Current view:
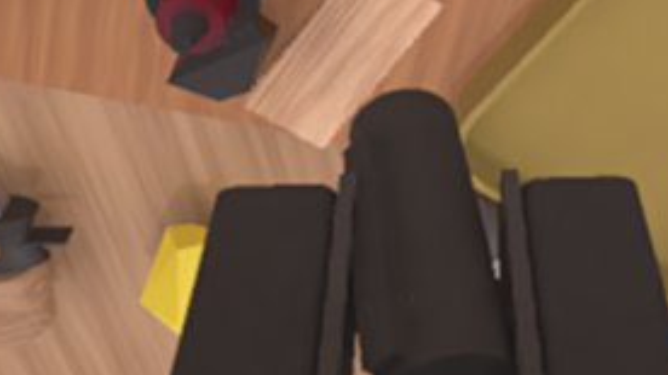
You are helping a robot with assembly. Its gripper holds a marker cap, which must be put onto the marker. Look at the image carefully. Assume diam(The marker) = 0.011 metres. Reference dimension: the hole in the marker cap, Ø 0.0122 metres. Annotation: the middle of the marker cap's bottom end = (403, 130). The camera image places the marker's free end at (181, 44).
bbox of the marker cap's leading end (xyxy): [348, 86, 456, 171]
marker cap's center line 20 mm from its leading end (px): (424, 248)
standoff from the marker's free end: 9 mm
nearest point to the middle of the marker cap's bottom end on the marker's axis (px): (162, 84)
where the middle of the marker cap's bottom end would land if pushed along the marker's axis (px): (404, 88)
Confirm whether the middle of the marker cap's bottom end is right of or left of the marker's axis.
right
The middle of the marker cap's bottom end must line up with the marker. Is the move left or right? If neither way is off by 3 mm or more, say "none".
left
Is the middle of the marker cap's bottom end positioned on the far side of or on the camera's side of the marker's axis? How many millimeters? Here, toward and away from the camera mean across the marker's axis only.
0 mm
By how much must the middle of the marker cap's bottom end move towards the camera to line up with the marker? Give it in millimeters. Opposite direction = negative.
0
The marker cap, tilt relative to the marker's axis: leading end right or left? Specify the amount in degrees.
8° left
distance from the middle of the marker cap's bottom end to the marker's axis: 32 mm
